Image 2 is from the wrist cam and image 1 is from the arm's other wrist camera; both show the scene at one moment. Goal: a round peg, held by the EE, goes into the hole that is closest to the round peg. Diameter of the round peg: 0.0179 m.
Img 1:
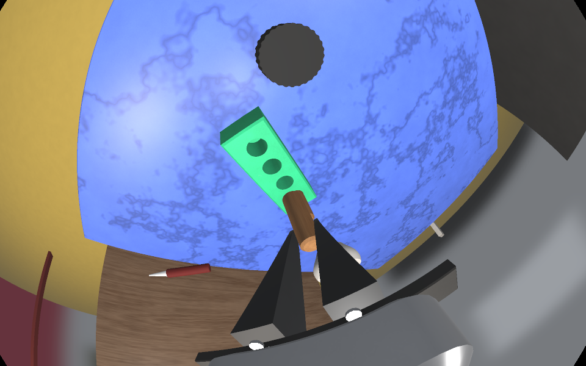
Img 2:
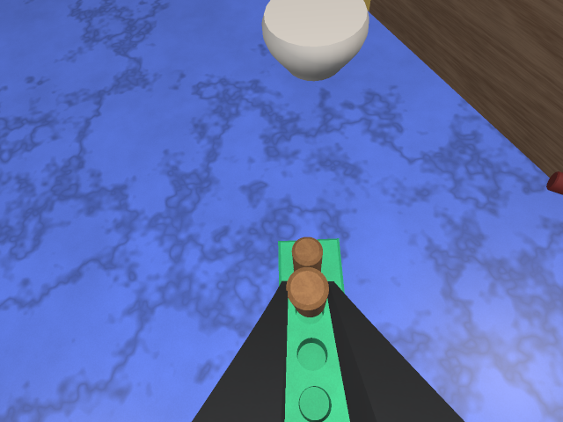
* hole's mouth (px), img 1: [284, 182]
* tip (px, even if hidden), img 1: [291, 197]
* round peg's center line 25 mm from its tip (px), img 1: [299, 215]
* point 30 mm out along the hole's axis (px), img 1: [294, 204]
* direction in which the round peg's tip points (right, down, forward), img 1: [-0.26, -0.55, 0.79]
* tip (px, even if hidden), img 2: [309, 301]
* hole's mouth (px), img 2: [309, 309]
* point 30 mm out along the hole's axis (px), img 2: [309, 297]
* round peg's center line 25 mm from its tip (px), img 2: [308, 296]
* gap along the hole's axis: 21.0 mm
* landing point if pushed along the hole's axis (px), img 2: [309, 309]
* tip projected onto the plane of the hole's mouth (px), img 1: [284, 182]
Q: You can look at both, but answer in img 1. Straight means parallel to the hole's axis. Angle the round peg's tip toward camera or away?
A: toward
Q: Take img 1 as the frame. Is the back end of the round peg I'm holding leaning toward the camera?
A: Yes.
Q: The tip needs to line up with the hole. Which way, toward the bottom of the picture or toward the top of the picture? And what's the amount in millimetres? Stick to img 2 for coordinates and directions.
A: 0.1 mm up
